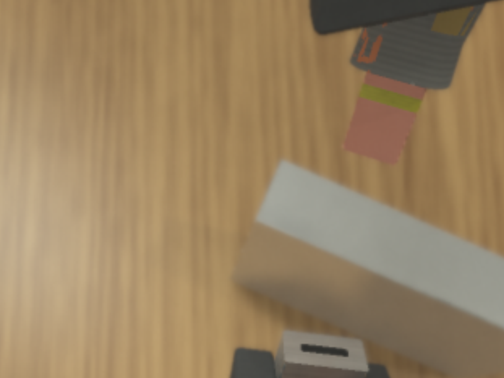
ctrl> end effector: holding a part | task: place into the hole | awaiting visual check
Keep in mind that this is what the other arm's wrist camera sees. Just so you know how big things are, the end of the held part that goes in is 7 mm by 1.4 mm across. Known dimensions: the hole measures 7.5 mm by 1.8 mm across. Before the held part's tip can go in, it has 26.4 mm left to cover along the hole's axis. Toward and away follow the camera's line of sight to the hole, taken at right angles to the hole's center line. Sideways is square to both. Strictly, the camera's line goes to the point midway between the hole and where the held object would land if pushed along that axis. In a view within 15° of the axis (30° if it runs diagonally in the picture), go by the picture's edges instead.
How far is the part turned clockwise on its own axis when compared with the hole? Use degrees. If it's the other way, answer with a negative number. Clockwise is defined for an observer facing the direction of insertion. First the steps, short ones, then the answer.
Across its tip, its midline runs from (342, 147) to (396, 163)
Matched to the hole, that would run from (342, 151) to (396, 159)
So it's rolled about 22° clockwise
Answer: 22

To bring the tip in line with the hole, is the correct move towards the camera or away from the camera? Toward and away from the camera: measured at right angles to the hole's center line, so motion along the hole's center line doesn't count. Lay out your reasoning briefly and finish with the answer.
Tip at (369, 155), hole at (324, 350)
Gap along the axis ≈ 26.4 mm
Pushed straight in, it lands at (314, 314)
Its miss has a component of 30.5 px away from the camera
Scale that way ≈ 4.05 px/mm
Offset = 30.5 / 4.05 = 7.5 mm
Answer: towards

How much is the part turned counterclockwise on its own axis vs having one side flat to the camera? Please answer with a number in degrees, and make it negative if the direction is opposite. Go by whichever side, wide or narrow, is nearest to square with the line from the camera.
-5

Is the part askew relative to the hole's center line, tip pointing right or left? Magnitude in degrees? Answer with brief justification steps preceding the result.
Tip at (369, 155)
10 mm back along its center line: (400, 68)
If it were straight, that would be at (400, 67)
The difference has a component of 1.1 px right
At about 9.14 px/mm, that's 1.1 / 9.14 = 0.1 mm
Its tail end leans asin(0.1 / 10) = 1° that way, so its tip points left
Answer: 1° left

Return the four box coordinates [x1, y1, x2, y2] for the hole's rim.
[300, 343, 348, 356]

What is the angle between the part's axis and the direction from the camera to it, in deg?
67
